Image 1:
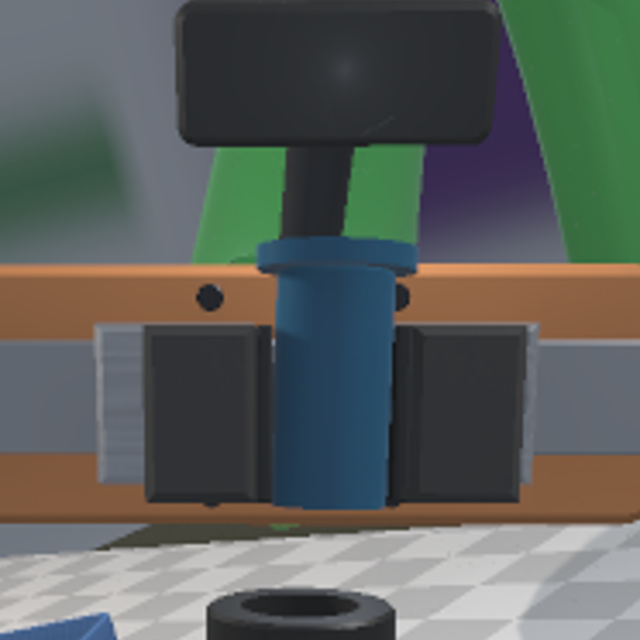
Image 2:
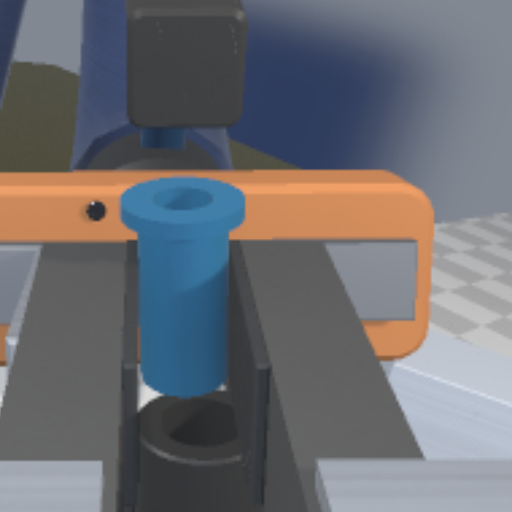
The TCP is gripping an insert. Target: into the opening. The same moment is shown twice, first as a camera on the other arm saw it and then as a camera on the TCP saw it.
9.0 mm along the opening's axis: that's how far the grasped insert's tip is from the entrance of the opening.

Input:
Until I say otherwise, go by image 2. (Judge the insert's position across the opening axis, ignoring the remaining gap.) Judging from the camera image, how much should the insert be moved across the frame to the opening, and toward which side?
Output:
2 mm toward the right

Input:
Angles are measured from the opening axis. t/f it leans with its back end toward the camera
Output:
true

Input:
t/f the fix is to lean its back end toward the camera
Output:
false

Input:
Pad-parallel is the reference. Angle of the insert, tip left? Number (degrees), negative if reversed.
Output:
-1

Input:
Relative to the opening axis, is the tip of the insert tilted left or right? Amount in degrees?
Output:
1° right

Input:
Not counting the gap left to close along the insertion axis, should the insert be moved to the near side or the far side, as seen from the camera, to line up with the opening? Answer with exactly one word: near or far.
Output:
far

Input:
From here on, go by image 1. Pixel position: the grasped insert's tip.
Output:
[328, 505]

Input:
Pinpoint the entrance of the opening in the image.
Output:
[300, 604]

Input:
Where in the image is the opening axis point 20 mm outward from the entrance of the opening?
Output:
[302, 386]

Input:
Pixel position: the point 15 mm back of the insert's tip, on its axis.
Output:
[334, 341]

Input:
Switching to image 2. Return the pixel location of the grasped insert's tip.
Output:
[184, 372]

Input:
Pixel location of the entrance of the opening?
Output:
[202, 421]

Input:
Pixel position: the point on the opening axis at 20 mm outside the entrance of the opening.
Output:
[204, 280]

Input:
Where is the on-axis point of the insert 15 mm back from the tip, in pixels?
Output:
[183, 262]

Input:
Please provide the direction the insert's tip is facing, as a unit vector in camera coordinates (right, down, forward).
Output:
[0.02, 0.94, 0.34]

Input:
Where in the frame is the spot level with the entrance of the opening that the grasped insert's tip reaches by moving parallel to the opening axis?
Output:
[183, 435]

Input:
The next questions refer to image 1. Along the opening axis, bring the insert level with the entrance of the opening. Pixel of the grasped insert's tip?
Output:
[326, 598]
